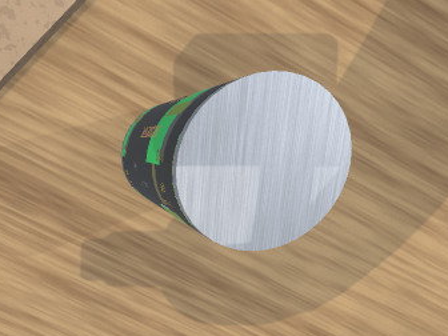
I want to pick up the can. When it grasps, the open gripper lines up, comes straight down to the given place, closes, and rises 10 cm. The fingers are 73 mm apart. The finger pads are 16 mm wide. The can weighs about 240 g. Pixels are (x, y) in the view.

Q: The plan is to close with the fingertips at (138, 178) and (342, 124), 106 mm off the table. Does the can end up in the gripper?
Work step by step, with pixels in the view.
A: Way in: clear.
The fingers overlap it by 28 mm from their tips.
Width at the pads: 52 mm
Once gripped, the pads press on it head-on.
Weight: about 240 g
Center of mass: (201, 158), 3 mm horizontally from the middle of where it's gripped
The pads can hold that.
Answer: Yes.
